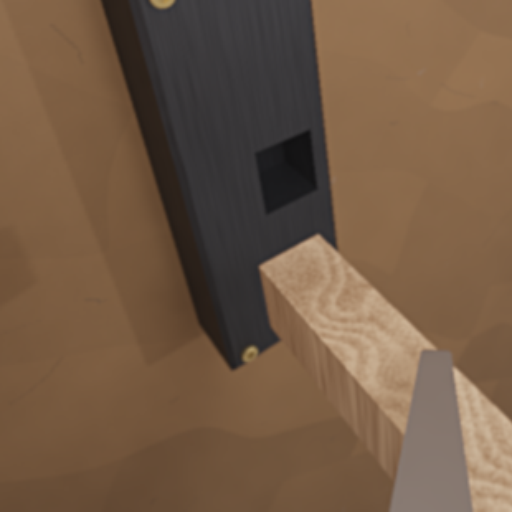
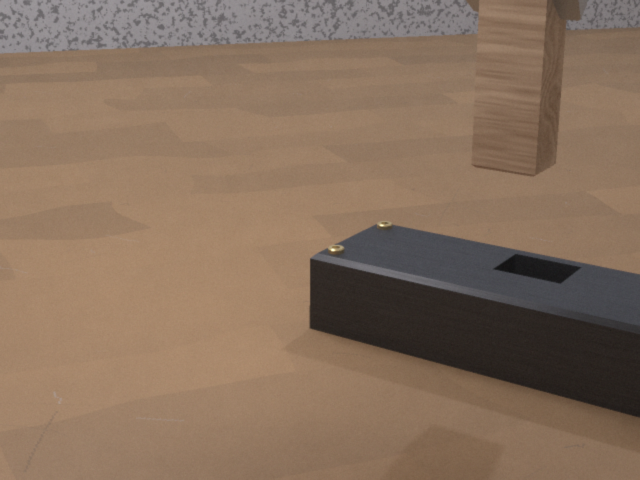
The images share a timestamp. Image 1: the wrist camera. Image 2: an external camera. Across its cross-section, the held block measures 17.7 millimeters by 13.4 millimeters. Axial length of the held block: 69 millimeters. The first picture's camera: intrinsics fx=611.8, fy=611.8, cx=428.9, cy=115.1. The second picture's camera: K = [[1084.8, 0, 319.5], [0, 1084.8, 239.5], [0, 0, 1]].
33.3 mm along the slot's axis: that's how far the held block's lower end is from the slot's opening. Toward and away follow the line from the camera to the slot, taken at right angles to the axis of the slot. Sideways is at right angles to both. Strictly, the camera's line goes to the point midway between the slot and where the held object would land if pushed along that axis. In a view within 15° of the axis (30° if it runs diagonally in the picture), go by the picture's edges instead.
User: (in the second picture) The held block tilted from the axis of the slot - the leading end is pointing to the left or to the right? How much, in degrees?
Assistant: 0°
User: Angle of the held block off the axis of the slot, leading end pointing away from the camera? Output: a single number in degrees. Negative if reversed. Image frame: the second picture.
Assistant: 0
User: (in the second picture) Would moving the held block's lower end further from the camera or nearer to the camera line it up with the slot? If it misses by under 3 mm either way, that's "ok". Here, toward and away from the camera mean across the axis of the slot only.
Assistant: Further
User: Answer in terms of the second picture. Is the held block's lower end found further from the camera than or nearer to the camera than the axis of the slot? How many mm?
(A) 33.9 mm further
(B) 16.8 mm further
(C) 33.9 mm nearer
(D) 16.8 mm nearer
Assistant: D
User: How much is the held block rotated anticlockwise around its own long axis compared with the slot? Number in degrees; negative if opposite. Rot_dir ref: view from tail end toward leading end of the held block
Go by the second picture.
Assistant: 0
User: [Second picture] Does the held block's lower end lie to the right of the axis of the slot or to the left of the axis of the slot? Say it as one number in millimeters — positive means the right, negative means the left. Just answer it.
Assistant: -8.2
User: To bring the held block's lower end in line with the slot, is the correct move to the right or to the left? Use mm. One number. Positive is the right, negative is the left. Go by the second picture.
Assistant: 8.2
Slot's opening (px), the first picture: [288, 172]
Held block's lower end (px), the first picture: [292, 278]
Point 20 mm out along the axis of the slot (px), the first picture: [331, 211]
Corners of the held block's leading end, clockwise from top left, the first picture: [261, 264], [313, 237], [319, 290], [272, 319]
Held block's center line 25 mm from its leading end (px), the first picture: [363, 357]
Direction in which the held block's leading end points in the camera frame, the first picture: [-0.66, -0.41, 0.63]
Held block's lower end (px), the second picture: [513, 167]
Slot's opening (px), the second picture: [537, 268]
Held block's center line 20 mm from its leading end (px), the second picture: [518, 90]
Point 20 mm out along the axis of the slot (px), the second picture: [542, 200]
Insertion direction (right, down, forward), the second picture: [-0.01, 0.95, 0.32]
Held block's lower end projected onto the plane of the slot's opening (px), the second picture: [505, 286]
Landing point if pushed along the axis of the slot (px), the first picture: [220, 199]
